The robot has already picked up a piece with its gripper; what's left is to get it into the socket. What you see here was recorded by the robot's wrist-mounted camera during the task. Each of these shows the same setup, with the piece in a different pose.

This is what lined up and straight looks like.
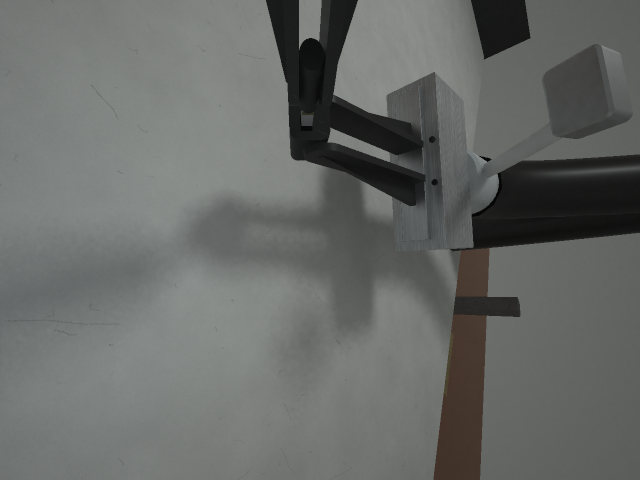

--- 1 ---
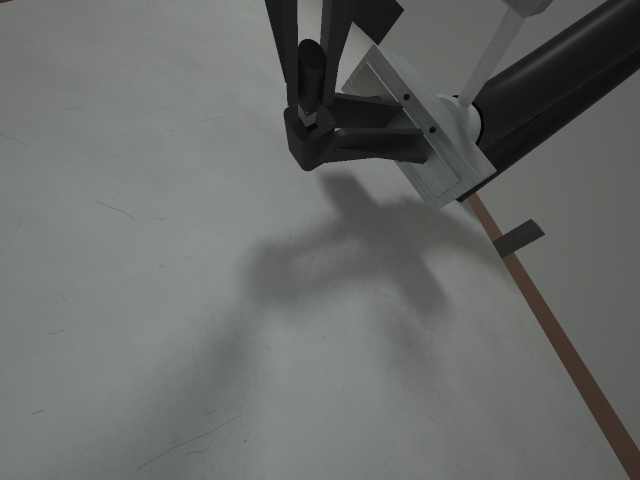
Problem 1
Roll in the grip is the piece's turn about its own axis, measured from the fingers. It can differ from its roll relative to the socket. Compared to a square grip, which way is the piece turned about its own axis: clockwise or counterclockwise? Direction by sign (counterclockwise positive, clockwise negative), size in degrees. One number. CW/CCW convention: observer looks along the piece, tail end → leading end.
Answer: 27.7
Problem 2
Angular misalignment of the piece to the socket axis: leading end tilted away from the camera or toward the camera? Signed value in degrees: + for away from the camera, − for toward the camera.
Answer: 8.9
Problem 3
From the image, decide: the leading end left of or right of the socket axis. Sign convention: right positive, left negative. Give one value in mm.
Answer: -1.2
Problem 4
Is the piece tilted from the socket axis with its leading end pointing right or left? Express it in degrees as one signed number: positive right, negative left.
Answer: -3.2
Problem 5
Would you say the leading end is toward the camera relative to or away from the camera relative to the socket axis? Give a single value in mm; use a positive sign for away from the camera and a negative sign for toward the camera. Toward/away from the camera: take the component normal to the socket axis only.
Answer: 2.1
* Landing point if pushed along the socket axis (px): (306, 119)
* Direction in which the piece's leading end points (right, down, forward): [-0.09, 0.05, 1.00]

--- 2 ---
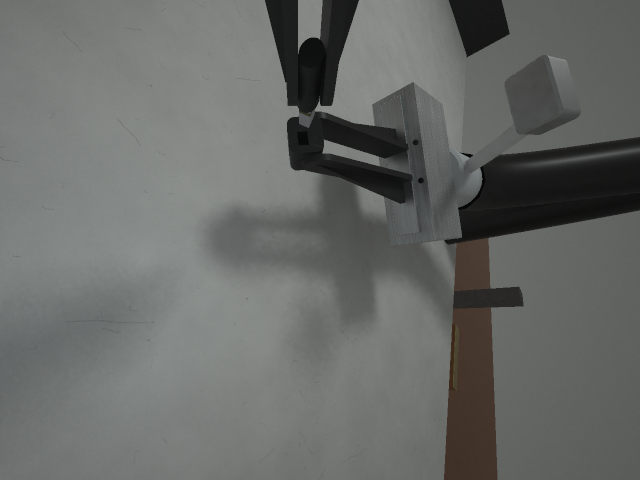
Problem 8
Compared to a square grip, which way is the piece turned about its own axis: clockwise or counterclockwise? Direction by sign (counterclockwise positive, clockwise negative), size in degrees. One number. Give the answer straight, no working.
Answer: -24.6
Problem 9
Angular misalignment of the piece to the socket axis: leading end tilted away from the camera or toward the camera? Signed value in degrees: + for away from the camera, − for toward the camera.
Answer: 0.0
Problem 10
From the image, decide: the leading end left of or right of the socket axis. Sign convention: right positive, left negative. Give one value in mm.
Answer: 1.3
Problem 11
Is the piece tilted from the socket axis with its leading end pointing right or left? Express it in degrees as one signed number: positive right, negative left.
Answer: 0.0
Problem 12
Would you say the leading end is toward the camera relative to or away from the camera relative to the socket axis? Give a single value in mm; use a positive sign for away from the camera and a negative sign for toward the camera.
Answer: -2.9
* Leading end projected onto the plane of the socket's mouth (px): (304, 143)
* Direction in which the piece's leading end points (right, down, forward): [-0.08, 0.07, 0.99]

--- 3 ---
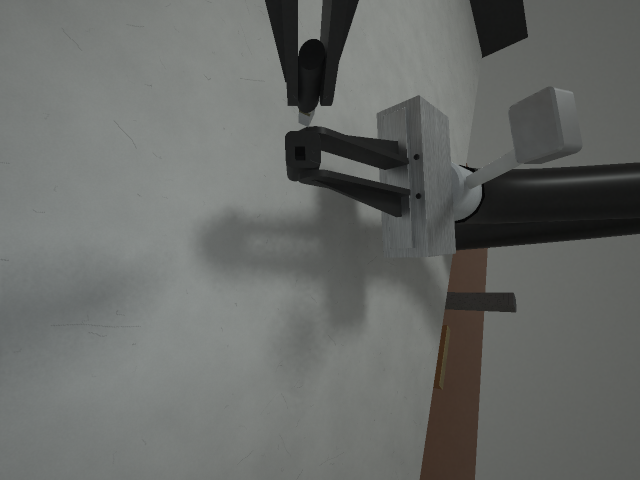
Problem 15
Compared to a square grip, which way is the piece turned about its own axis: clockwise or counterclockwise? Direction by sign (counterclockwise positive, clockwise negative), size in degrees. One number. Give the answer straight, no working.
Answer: -25.5
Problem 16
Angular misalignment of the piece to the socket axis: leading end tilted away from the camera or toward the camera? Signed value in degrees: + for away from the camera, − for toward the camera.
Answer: -1.0
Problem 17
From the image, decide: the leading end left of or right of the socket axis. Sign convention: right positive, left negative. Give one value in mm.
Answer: 2.0
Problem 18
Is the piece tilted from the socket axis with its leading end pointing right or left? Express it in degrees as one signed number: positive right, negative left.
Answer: 0.1
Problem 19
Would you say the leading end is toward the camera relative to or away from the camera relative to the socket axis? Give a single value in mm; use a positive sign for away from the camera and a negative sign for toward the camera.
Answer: 8.1
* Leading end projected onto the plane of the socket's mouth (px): (304, 140)
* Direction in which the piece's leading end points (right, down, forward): [-0.09, 0.05, 1.00]

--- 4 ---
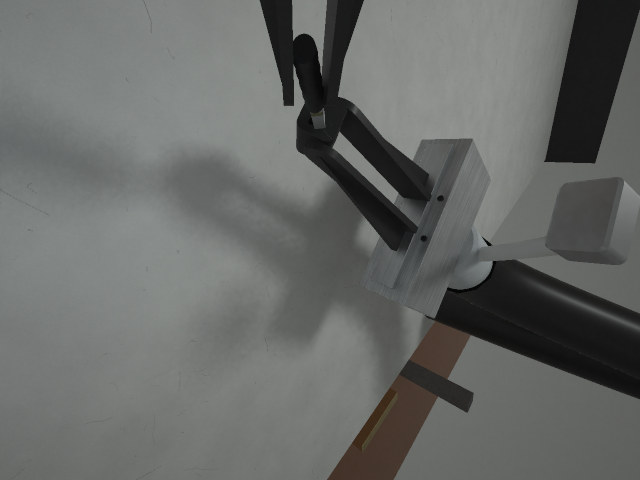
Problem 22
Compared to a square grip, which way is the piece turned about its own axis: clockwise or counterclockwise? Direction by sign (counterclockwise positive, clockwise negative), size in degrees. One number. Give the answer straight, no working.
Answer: -0.6
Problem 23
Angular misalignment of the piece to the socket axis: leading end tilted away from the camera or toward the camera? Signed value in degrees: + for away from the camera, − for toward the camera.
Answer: -2.9
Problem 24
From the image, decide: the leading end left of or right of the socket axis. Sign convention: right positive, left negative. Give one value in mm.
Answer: 1.8
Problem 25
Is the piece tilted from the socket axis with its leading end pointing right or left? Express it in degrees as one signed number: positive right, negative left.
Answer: 12.9
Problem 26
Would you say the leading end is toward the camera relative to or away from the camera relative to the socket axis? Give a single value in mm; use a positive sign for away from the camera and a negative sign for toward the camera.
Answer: -2.0
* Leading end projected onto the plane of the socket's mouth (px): (319, 122)
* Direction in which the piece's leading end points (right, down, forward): [0.12, 0.13, 0.98]
